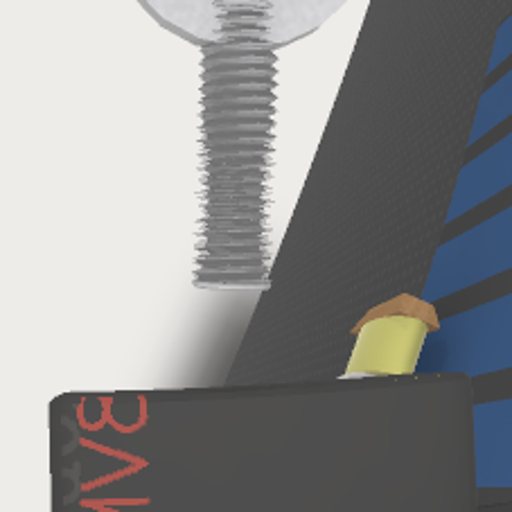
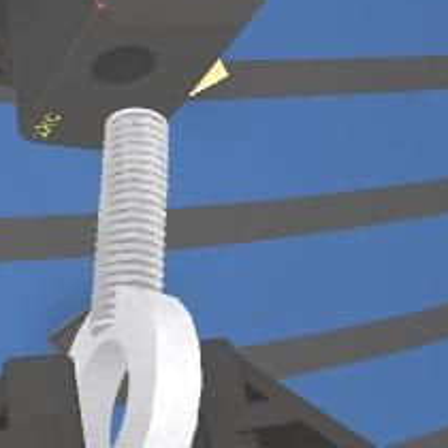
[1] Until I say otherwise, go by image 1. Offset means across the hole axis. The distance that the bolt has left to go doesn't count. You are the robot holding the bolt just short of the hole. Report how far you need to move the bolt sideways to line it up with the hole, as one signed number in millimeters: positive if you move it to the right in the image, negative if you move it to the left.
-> +1.3 mm
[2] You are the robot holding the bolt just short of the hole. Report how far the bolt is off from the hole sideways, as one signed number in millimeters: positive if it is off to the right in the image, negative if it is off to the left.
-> -1.3 mm
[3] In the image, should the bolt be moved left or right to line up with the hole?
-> Right
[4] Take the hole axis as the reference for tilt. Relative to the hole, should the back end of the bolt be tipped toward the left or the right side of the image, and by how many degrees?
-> Toward the left side, 5 degrees
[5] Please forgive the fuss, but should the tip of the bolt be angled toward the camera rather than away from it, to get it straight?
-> Yes
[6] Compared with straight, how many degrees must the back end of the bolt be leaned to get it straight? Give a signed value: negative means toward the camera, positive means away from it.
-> +10°
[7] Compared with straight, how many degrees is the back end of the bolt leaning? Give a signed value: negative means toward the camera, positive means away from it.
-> -10°
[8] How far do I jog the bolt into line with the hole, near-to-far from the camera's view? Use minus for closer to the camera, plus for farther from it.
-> +0.6 mm
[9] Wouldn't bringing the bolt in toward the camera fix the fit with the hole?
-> No
